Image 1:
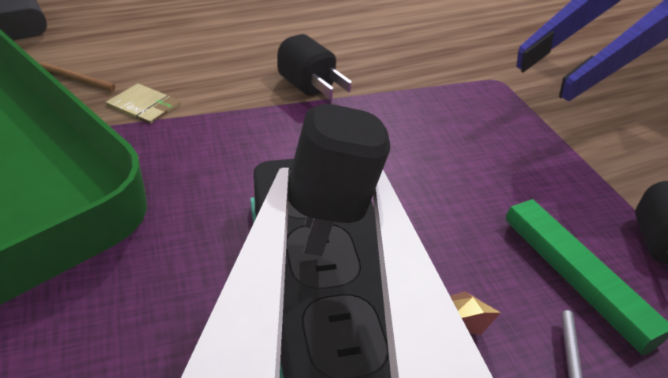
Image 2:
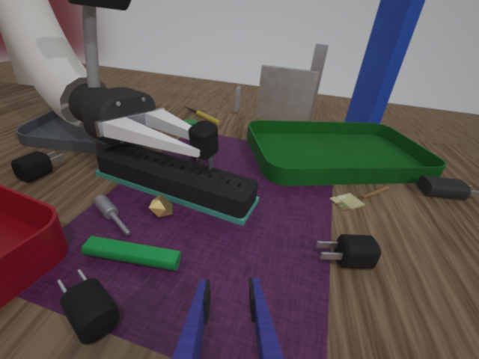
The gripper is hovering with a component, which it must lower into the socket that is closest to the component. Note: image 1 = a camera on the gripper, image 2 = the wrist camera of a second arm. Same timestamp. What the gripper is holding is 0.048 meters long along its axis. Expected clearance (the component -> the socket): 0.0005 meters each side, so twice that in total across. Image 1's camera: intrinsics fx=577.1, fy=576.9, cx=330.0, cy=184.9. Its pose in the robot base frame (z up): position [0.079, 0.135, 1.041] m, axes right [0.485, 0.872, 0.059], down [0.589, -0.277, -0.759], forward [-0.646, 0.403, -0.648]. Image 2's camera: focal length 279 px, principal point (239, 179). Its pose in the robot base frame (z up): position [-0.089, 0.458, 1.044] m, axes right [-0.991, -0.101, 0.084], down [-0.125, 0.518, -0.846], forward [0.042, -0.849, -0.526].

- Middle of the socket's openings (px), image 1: (322, 254)
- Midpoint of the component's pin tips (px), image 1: (312, 240)
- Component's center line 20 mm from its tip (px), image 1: (326, 196)
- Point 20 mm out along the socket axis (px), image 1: (325, 212)
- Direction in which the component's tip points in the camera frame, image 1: [-0.24, 0.76, 0.60]
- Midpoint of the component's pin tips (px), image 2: (206, 166)
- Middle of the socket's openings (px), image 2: (204, 174)
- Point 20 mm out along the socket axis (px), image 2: (204, 157)
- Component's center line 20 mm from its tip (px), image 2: (204, 151)
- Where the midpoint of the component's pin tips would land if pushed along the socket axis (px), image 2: (206, 172)
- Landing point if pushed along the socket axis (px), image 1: (311, 255)
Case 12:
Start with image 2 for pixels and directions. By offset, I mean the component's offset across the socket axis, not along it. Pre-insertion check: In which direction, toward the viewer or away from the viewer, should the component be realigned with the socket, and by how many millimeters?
Toward the viewer, 3.5 mm
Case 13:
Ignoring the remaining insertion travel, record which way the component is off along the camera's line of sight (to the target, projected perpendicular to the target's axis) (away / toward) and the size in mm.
Away, 3.5 mm
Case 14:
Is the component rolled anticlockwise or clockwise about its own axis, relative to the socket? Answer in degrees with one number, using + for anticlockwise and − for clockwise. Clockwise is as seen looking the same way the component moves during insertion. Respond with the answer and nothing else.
-11.3
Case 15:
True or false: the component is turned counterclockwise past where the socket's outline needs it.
False
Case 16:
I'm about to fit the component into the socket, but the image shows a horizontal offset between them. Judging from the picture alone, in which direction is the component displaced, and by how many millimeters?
Right, 1.6 mm.
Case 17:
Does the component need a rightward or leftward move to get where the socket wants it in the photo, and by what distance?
Leftward, 1.6 mm
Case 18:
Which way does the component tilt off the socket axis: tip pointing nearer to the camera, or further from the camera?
Further
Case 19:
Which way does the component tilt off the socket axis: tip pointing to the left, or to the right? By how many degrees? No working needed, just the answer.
Right, 5.0°
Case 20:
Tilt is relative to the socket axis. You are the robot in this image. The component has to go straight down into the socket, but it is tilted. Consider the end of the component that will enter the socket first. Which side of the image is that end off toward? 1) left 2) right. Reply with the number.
2
